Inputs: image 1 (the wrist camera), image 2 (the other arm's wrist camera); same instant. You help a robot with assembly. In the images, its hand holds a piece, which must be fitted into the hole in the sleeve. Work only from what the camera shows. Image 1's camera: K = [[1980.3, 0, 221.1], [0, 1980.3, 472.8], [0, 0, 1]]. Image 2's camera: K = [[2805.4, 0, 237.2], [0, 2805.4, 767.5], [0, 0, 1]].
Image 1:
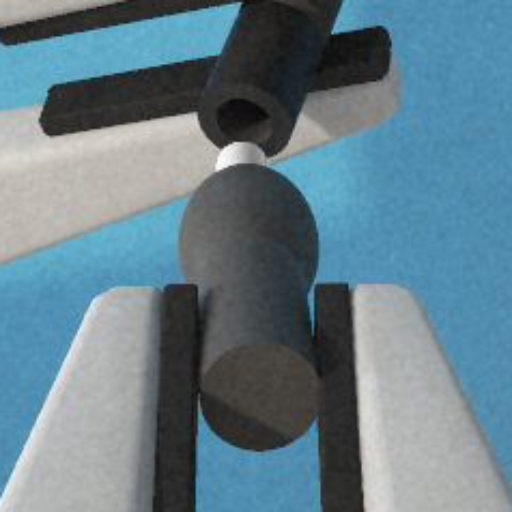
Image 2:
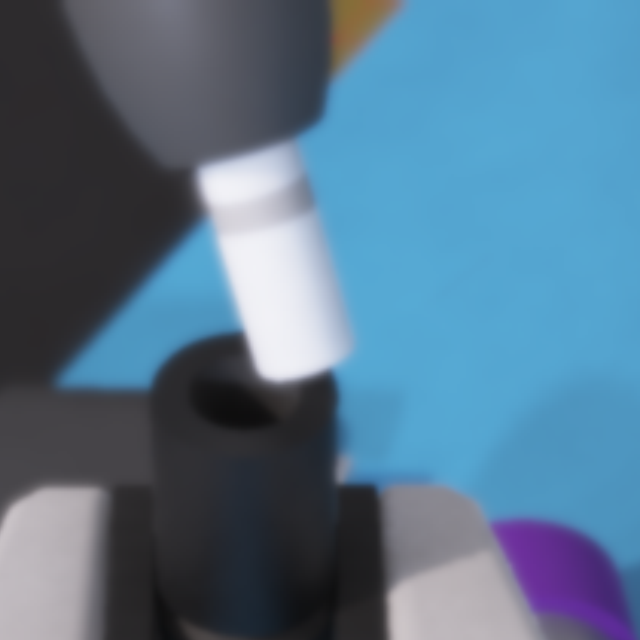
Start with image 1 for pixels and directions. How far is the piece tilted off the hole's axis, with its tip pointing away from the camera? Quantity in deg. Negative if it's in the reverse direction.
27

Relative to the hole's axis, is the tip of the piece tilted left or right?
left

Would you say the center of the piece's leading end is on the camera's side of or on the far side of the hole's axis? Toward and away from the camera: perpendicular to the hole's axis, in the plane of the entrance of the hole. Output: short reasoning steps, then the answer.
Image 1: tip at [242, 165], hole at [244, 121]
Image 2: tip at [308, 359], hole at [244, 392]
Let g be the gap along the axis, d the offset away from image 1's camera, and s the offset to the right in image 1
s ≈ 1.0 mm
In image 1 it looks 2.8 mm out along the axis: 0.69 g + 0.73 d = 2.8
In image 2 it looks 1.2 mm out along the axis: 0.75 g - 0.38 d + 0.54 s = 1.2
Solving: g = 1.9 mm, d = 2.0 mm
=> far side
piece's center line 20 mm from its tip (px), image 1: [250, 277]
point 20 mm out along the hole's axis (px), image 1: [160, 324]
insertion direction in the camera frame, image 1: [0.27, -0.75, 0.60]
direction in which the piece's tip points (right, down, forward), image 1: [-0.02, -0.48, 0.88]
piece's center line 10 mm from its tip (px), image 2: [227, 86]
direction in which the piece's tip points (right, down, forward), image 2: [0.28, 0.87, 0.41]
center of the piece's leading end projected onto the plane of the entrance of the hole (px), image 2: [307, 399]
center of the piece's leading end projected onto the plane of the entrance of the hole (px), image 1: [249, 147]

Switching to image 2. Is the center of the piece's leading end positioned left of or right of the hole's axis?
right
